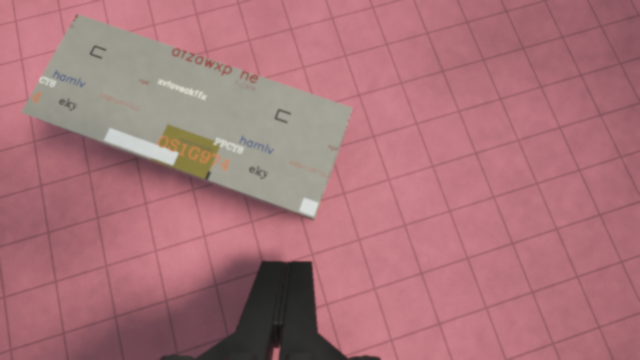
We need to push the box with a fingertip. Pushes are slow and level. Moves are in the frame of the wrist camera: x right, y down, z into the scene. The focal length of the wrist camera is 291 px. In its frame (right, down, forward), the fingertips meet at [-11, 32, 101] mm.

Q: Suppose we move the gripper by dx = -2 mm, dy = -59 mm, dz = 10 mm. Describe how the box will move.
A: It slides, and turns counterclockwise by about 40° (seen from above).

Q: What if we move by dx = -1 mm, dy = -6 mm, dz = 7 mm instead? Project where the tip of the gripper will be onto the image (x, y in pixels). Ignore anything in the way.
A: [285, 251]

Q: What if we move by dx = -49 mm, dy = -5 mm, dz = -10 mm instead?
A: [128, 268]
